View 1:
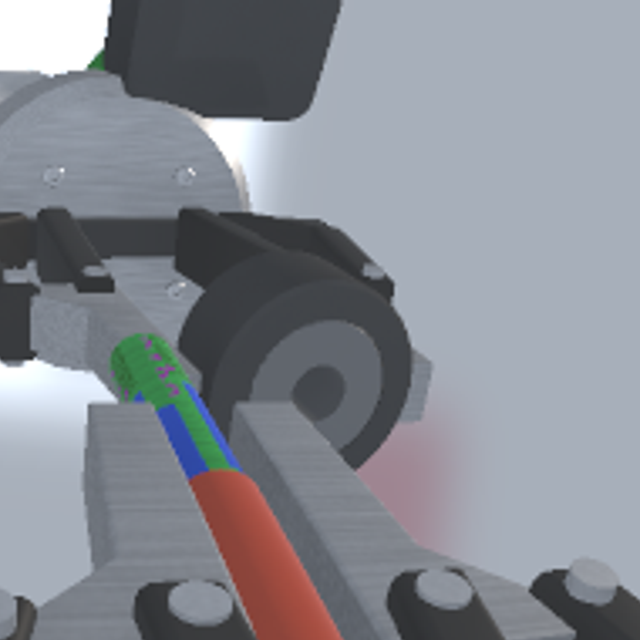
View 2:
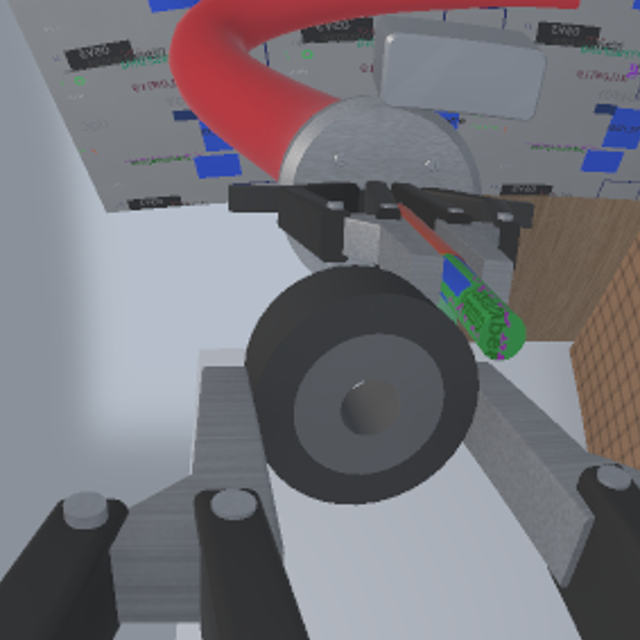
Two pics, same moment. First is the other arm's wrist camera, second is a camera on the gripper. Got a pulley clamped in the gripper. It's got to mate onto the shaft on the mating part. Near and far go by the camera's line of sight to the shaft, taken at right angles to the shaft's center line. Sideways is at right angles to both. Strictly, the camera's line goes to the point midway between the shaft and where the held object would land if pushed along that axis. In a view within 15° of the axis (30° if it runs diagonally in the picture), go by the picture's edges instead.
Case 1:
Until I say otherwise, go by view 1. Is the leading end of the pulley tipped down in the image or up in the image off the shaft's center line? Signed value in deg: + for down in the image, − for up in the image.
1
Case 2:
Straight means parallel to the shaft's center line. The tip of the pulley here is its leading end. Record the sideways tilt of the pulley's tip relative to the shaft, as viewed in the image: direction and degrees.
Right, 8°
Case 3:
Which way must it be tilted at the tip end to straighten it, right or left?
left
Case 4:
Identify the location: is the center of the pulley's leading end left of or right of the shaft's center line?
Right
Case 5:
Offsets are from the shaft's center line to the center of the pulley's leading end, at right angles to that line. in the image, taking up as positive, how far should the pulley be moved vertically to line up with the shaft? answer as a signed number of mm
+5.5 mm
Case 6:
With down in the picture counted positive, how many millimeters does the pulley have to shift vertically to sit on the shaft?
-5.5 mm
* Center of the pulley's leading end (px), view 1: (318, 394)
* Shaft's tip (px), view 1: (141, 364)
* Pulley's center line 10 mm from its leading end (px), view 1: (289, 368)
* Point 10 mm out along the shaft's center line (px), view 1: (128, 339)
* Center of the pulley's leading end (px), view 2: (346, 364)
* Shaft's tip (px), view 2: (502, 336)
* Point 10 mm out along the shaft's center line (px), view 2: (521, 359)
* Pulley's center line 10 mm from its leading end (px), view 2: (361, 390)
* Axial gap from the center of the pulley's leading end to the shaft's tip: 2.4 mm
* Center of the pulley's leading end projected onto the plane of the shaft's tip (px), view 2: (345, 359)
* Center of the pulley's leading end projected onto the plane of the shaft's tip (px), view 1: (323, 400)
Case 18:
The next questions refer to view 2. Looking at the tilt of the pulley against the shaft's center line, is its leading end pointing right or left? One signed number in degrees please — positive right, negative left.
-7
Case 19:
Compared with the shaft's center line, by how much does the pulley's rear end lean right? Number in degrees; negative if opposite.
7
